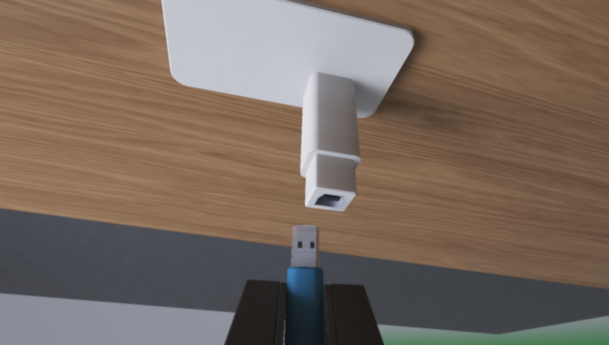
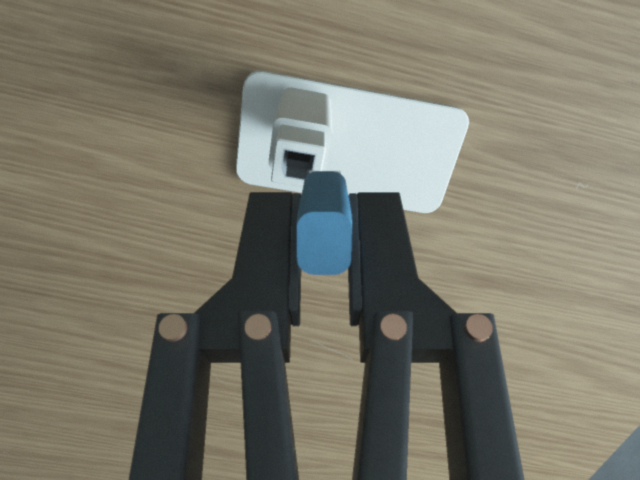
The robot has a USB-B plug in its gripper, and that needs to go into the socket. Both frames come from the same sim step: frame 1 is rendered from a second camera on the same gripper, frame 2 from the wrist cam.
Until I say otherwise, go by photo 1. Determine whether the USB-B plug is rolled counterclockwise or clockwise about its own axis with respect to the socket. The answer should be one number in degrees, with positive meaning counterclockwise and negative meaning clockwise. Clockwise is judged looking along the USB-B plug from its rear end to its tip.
10
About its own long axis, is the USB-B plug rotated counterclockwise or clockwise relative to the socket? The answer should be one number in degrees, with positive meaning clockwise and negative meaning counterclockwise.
-10
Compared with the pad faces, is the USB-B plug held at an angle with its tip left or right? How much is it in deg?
1° left
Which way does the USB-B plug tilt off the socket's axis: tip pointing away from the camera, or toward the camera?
toward
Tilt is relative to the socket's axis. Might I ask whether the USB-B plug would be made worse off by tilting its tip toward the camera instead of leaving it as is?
Yes
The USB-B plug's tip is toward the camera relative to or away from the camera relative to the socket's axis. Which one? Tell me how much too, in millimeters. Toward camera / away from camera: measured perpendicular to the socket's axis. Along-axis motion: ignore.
1.6 mm toward
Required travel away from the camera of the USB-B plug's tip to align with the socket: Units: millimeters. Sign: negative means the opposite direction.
1.6
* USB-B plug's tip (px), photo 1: (306, 228)
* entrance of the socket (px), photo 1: (330, 200)
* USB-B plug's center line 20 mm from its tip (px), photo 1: (304, 299)
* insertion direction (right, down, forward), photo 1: [0.02, -0.84, 0.55]
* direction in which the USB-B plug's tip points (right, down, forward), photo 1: [0.03, -0.92, 0.39]
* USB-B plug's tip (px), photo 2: (325, 184)
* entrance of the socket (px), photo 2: (297, 165)
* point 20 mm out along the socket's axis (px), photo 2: (293, 197)
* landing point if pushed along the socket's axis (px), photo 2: (325, 168)
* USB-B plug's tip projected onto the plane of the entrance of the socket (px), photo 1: (306, 198)
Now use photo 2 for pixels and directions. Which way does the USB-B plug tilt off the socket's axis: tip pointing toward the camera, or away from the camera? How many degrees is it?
10° away
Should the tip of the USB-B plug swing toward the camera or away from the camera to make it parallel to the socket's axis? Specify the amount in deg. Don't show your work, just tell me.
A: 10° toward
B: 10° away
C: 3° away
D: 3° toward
A
